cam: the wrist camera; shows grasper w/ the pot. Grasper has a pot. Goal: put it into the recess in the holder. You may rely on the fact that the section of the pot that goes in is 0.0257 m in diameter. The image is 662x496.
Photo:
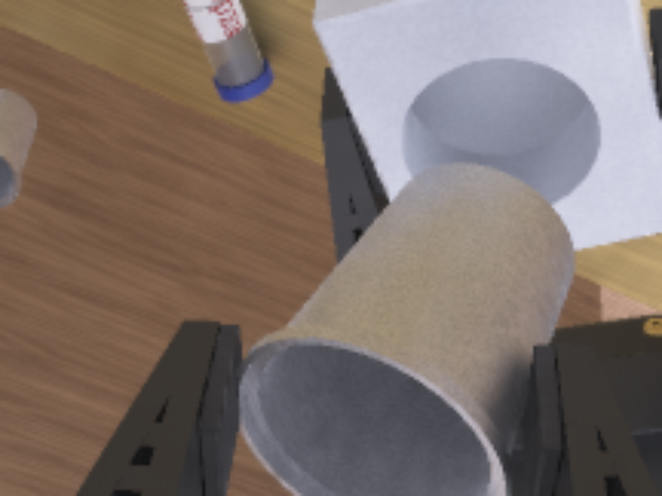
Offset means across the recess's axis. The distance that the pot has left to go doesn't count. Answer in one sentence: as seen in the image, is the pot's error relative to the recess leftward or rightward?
Its error is leftward.
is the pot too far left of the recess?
yes
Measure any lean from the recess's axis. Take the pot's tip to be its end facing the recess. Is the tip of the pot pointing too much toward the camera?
No
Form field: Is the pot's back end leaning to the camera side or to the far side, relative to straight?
The back end leans 2° to the camera side.
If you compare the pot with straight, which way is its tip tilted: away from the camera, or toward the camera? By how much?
Away from the camera, 2 degrees
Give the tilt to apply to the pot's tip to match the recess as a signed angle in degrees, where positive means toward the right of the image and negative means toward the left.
-21°
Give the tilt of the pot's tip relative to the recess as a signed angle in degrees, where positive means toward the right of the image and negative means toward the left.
+21°
